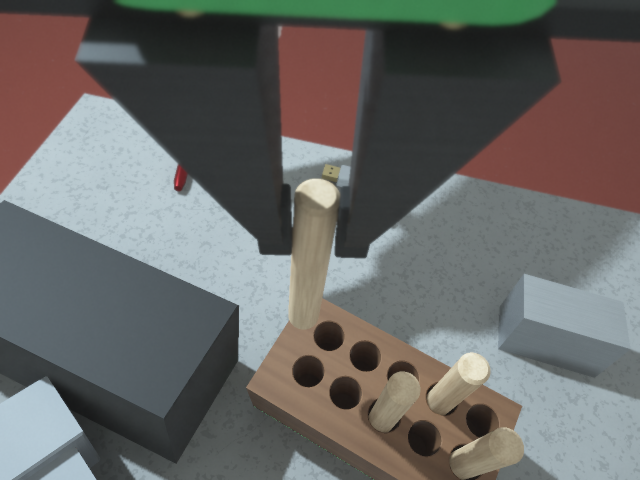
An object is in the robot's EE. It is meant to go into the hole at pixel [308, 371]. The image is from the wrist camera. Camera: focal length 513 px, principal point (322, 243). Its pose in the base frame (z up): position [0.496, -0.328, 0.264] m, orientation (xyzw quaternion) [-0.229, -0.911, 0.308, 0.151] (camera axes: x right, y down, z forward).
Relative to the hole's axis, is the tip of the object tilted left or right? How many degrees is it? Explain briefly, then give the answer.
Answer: Tip at (303, 316)
50 mm back along its center line: (310, 257)
If it were straight, that would be at (303, 258)
The difference has a component of 6.8 px right
At about 3.15 px/mm, that's 6.8 / 3.15 = 2.2 mm
Its rear end leans asin(2.2 / 50) = 3° that way, so its tip points left
Final answer: left, 3°
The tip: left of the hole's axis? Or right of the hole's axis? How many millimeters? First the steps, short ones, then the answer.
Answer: Tip at (303, 316), hole at (308, 371)
Gap along the axis ≈ 43.3 mm
Pushed straight in, it lands at (303, 349)
Its miss has a component of 5.7 px left
Scale that way ≈ 2.12 px/mm
Offset = 5.7 / 2.12 = 2.7 mm
Final answer: left, 2.7 mm
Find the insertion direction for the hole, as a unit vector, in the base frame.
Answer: [-0.17, -0.10, -0.98]
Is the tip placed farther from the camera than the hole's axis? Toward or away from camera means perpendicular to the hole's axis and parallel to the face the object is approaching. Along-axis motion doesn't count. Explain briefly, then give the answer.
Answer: Tip at (303, 316), hole at (308, 371)
Gap along the axis ≈ 43.3 mm
Pushed straight in, it lands at (303, 349)
Its miss has a component of 21.6 px farther from the camera
Scale that way ≈ 2.09 px/mm
Offset = 21.6 / 2.09 = 10.3 mm
Final answer: yes
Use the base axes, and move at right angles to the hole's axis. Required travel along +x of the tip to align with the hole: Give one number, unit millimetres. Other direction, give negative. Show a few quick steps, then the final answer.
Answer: Move right ≈ 2.7 mm, along [-0.85, 0.51, 0.10]
Move farther from the camera ≈ -10.3 mm, along [-0.49, -0.85, 0.18]
x: 2.7 × -0.85 + -10.3 × -0.49 = 2.8 mm
Final answer: 2.8
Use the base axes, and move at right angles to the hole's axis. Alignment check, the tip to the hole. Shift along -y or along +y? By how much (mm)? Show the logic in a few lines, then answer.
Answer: Move right ≈ 2.7 mm, along [-0.85, 0.51, 0.10]
Move farther from the camera ≈ -10.3 mm, along [-0.49, -0.85, 0.18]
y: 2.7 × 0.51 + -10.3 × -0.85 = 10.1 mm
Final answer: +y, 10.1 mm
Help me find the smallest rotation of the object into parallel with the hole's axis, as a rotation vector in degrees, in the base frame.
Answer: [1, 2, 0]
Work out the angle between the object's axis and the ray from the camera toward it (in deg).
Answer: 22°
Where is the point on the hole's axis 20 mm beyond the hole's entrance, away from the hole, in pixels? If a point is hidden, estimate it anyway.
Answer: (309, 358)
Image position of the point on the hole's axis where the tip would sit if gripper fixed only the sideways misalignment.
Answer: (309, 341)
